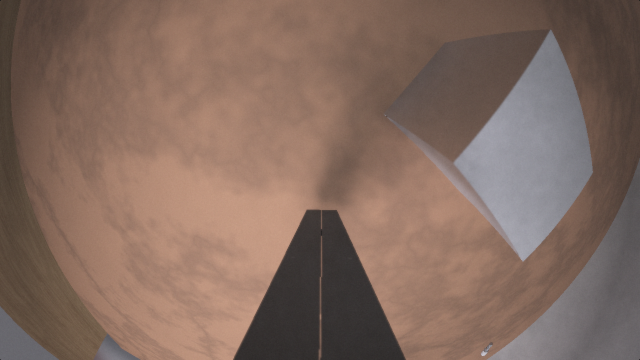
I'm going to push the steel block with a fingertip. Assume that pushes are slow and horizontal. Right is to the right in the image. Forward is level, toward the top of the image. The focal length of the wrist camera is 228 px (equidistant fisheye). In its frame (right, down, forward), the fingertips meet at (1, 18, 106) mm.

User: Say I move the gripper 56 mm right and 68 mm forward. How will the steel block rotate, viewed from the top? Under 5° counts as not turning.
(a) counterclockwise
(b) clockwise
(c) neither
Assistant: b
